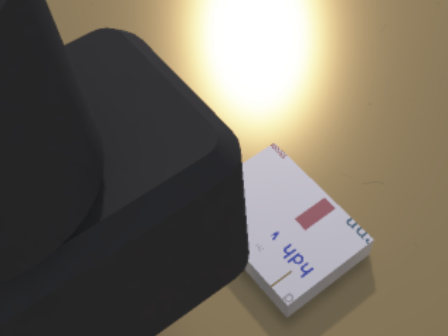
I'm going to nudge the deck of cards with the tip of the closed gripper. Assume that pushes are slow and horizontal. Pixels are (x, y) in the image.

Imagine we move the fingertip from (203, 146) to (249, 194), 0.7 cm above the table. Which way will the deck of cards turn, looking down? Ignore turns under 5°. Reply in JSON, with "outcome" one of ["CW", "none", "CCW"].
{"outcome": "none"}
